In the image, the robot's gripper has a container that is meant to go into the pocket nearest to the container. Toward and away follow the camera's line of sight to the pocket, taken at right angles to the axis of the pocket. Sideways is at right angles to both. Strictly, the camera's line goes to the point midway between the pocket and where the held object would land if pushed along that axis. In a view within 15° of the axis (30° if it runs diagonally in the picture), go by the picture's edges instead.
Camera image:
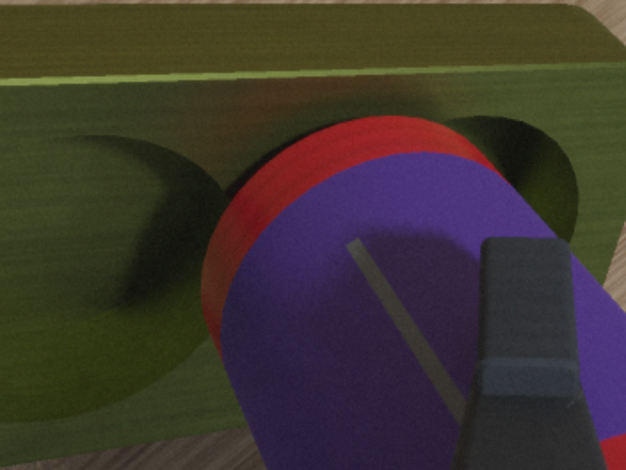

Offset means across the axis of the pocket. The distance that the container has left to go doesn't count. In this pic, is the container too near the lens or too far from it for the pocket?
Too near
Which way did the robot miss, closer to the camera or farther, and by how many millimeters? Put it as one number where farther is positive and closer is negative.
-12 mm
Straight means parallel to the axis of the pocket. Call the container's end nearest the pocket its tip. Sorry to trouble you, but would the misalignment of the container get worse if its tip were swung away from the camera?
Yes
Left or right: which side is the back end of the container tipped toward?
Right
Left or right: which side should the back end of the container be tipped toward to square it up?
Left
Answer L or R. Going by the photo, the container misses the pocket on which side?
L
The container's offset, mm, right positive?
-11 mm
